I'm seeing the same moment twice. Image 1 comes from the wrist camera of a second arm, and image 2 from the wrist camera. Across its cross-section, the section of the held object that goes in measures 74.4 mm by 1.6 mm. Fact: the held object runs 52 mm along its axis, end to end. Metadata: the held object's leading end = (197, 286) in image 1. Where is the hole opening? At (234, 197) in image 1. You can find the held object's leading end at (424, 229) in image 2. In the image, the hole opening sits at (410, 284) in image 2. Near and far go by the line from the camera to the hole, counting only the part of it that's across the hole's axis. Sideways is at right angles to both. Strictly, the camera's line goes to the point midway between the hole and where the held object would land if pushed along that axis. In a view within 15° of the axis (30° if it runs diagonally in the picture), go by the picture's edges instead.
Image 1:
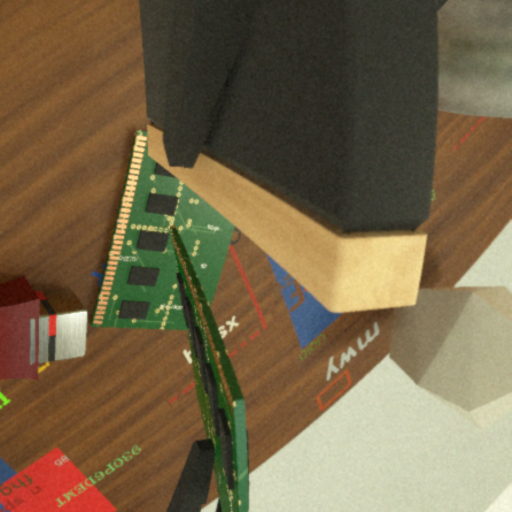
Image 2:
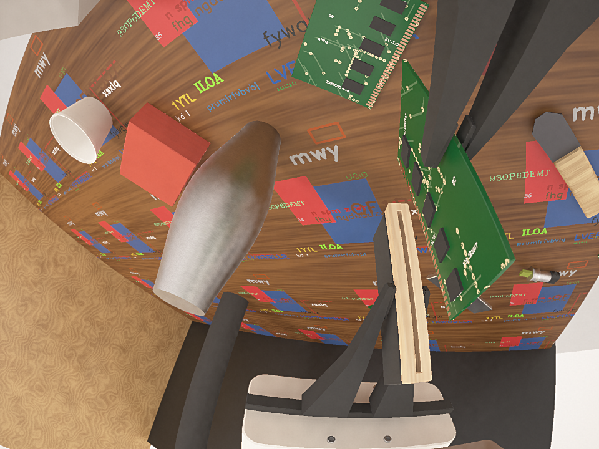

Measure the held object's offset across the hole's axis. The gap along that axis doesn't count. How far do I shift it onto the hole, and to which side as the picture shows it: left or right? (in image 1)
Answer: 6.0 mm to the right
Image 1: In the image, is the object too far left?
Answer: Yes
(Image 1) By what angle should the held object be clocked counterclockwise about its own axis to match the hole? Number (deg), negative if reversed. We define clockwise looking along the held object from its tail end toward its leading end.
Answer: -7
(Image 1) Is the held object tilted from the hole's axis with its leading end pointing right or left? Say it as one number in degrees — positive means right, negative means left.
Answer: -11
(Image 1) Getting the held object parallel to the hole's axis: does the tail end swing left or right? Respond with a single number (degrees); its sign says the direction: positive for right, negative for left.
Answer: -11
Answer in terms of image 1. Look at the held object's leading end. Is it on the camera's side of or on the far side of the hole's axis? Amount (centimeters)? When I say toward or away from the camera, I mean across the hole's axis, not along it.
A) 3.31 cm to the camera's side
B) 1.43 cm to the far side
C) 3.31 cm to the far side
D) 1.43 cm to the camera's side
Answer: B
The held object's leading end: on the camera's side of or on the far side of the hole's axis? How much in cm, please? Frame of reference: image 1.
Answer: far side, 1.43 cm
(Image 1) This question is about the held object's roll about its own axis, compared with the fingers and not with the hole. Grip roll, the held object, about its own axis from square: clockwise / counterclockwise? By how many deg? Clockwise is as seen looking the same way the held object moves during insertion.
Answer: counterclockwise, 7°
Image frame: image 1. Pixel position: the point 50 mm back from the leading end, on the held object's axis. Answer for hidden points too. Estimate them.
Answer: (218, 474)
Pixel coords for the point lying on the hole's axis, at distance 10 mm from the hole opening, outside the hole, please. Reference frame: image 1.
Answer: (231, 258)
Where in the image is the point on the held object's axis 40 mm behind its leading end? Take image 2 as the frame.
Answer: (443, 161)
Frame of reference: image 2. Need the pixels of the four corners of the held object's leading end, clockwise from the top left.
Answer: (398, 162), (401, 161), (452, 315), (448, 316)
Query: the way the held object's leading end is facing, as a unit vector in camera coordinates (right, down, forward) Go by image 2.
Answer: [0.18, 0.51, 0.84]
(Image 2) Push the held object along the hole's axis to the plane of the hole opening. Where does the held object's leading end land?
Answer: (408, 252)
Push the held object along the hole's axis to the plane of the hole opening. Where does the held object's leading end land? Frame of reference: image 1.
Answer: (200, 177)
